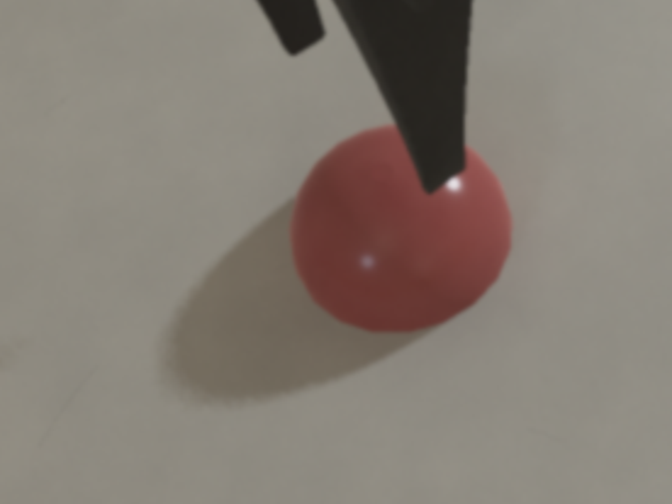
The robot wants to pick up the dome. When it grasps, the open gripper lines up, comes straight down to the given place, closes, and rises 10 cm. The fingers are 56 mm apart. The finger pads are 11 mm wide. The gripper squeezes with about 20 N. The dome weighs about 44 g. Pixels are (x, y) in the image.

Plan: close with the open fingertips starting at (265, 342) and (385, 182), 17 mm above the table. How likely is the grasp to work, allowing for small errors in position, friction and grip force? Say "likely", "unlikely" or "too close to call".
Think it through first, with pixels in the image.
Way in: a finger hits the dome at (388, 157).
Answer: unlikely
